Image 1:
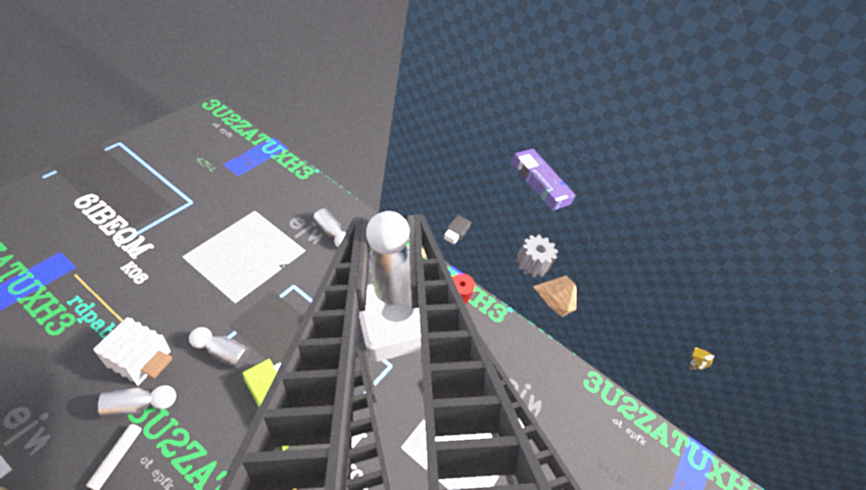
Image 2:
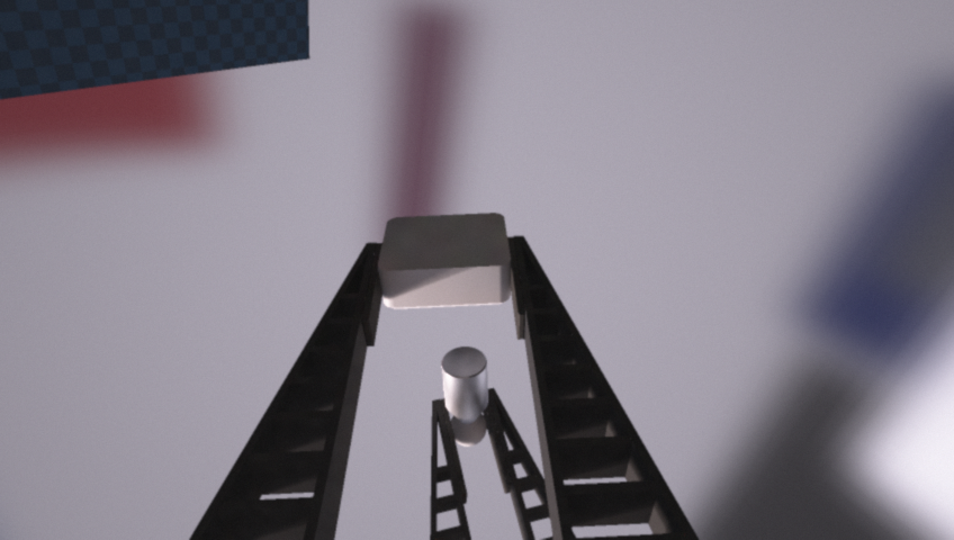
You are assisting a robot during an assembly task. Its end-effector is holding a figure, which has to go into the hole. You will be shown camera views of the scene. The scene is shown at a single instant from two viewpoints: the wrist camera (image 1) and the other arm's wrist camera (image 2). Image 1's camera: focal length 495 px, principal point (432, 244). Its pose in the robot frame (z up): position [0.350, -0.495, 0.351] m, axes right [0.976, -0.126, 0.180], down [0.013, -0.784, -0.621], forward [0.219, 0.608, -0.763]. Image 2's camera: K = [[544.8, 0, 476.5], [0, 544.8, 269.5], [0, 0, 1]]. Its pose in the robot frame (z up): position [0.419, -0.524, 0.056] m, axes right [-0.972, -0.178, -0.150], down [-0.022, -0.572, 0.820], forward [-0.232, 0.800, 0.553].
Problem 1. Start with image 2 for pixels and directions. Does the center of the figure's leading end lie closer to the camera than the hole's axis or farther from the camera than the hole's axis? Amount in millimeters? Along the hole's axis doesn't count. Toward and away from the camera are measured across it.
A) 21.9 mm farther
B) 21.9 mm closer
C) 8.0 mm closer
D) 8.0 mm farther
C

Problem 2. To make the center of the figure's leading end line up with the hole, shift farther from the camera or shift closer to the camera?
Farther

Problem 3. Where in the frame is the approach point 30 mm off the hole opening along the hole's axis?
(460, 347)

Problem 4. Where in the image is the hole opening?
(455, 280)

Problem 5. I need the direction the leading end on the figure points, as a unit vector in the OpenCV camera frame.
[-0.03, -0.82, -0.57]

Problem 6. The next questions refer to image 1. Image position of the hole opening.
(397, 306)

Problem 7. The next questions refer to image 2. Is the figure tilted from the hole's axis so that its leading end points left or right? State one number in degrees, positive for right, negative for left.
0

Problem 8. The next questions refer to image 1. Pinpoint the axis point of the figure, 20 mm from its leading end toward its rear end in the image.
(390, 258)

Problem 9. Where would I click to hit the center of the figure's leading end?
(394, 287)

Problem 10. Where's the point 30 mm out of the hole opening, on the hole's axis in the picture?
(392, 269)

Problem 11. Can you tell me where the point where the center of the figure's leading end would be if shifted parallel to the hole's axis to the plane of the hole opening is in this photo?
(398, 322)

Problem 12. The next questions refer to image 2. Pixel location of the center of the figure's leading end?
(464, 361)

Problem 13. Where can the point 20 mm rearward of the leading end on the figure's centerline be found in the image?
(466, 400)

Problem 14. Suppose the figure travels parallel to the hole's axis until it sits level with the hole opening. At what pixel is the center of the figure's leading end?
(459, 294)
